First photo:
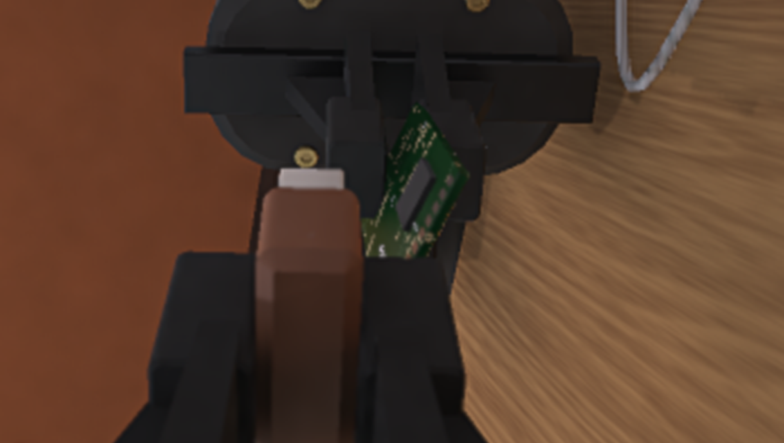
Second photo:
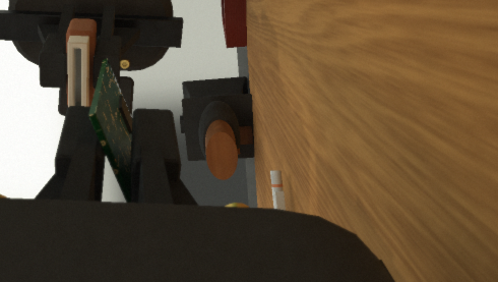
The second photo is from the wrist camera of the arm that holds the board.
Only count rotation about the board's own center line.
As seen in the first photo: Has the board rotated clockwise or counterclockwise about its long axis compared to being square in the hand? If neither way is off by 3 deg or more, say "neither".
clockwise
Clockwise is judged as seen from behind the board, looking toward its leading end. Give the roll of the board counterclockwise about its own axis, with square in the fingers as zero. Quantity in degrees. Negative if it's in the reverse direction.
24.3
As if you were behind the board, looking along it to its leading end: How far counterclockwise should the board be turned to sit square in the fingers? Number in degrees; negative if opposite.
-24.3
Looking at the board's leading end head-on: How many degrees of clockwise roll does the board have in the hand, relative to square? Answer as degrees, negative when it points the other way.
24.3
